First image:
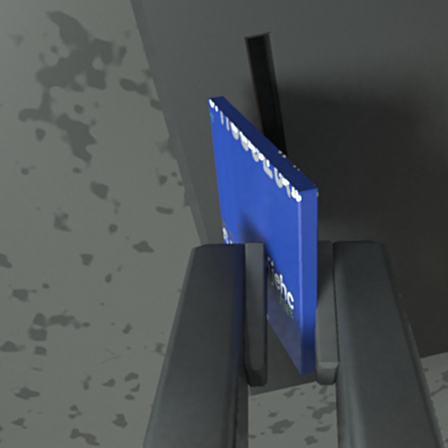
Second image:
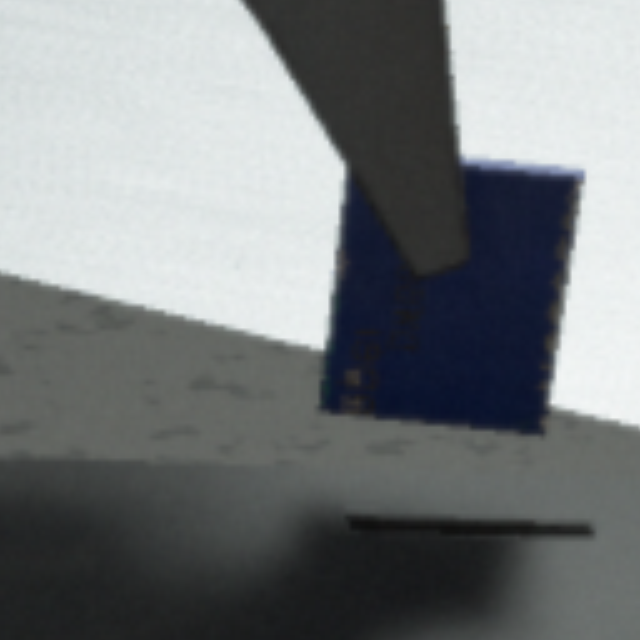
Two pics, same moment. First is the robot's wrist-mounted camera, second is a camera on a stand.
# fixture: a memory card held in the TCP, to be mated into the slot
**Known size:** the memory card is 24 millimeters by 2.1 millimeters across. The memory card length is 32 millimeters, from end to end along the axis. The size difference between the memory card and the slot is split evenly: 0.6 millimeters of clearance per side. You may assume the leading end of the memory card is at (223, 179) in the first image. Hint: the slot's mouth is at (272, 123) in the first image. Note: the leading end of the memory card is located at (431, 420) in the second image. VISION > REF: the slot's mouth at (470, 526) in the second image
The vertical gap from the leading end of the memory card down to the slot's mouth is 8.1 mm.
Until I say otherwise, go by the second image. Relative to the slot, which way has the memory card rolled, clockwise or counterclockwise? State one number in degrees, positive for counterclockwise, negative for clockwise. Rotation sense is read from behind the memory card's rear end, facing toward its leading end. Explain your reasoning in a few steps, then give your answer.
Across its leading end, its midline runs from (318, 407) to (545, 432)
Matched to the slot, that would run from (318, 416) to (544, 424)
So it's rolled about 7° clockwise
Answer: -7
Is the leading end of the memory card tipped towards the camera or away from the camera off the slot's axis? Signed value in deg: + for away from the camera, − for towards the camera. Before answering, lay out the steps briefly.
If it were straight, the memory card would be seen about 68° from end-on
It's seen about 56° from end-on
Its rear end leans 68 - 56 = 12° towards the camera, so its leading end points away from the camera
Answer: 12
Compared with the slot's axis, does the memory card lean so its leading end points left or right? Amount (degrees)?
2 degrees left
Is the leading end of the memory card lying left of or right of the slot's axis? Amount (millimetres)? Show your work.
Leading end at (431, 420), slot at (470, 526)
Gap along the axis ≈ 8.1 mm
Pushed straight in, it lands at (425, 490)
Its miss has a component of 48.1 px left
Scale that way ≈ 9.57 px/mm
Offset = 48.1 / 9.57 = 5.0 mm
Answer: 5.0 mm left
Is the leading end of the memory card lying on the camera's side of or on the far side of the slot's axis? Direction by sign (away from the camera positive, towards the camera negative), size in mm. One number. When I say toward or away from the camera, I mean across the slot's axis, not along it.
8.5
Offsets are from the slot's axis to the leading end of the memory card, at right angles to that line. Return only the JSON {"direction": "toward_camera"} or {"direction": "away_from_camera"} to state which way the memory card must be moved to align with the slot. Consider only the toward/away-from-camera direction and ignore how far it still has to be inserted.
{"direction": "toward_camera"}
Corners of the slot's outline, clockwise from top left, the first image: (246, 39), (269, 34), (293, 192), (274, 196)
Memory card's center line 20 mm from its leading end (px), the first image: (270, 241)
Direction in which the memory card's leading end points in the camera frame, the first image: [-0.37, -0.57, 0.73]
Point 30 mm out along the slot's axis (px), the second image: (495, 255)
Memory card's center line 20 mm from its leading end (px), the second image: (452, 260)
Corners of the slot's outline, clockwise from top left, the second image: (348, 516), (588, 524), (593, 537), (351, 529)
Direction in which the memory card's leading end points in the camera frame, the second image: [-0.07, 0.84, 0.53]
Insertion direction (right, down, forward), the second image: [-0.06, 0.94, 0.34]
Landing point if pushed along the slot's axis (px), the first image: (220, 156)
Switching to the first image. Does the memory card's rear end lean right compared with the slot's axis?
Yes
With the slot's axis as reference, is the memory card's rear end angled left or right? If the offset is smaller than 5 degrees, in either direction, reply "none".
Right
